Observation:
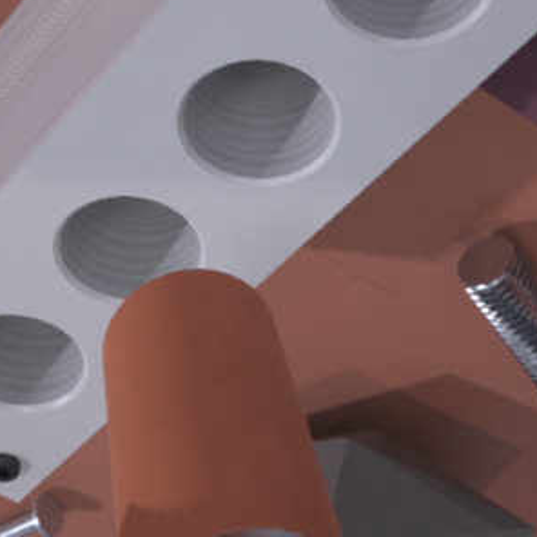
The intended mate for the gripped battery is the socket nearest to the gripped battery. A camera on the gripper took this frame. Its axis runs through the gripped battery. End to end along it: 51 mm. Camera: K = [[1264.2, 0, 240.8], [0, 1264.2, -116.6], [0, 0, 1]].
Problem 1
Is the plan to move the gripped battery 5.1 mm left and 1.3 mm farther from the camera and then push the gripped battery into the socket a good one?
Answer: Not yet. That move goes the wrong way. Tilt the gripped battery's rear end 10° left and 16° farther from the camera, pivoting on its tip. Move the gripped battery 5.1 mm right and 1.3 mm farther from the camera. Then push it straight in.
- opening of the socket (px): (258, 124)
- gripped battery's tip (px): (190, 344)
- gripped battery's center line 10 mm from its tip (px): (205, 424)
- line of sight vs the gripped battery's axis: 34°
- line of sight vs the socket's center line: 41°
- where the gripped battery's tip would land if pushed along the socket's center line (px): (208, 112)
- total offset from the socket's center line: 5.3 mm
